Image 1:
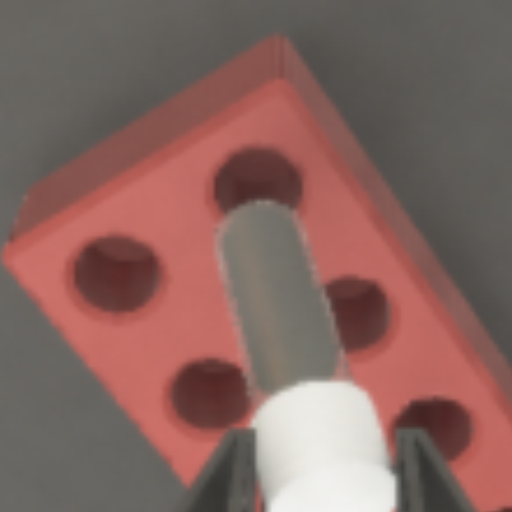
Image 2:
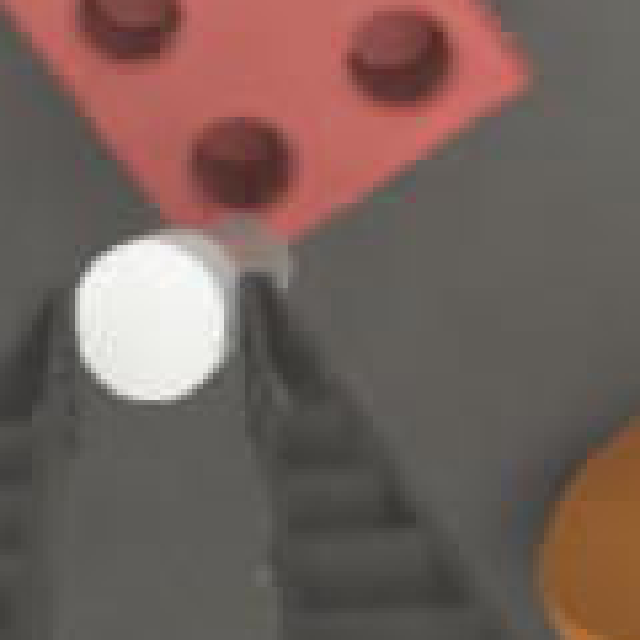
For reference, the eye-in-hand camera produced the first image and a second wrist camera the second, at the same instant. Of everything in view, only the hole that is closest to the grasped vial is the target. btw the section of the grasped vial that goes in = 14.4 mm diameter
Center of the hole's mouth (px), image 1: (257, 192)
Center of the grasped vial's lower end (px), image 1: (257, 231)
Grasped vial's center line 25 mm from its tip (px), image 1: (290, 348)
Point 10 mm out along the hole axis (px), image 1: (257, 216)
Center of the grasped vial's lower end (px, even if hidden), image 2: (242, 265)
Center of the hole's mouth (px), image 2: (240, 168)
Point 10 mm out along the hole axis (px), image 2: (240, 191)
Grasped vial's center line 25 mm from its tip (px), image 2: (203, 288)
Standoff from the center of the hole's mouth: 0.0263 m
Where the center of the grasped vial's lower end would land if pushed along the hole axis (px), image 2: (242, 195)
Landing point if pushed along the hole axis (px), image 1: (257, 168)
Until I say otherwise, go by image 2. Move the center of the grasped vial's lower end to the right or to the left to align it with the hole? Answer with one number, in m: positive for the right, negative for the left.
-0.0002
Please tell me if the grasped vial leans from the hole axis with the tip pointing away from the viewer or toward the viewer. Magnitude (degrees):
Away, 18°
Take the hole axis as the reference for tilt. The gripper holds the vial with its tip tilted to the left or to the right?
The tip is tilted to the right.
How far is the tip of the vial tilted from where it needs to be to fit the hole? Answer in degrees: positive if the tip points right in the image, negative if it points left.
+12°
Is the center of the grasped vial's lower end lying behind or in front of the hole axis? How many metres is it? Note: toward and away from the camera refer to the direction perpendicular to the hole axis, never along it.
Behind, 0.0047 m
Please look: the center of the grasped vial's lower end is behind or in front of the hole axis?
Behind
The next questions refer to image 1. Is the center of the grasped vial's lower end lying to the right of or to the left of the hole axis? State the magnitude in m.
Left, 0.0001 m
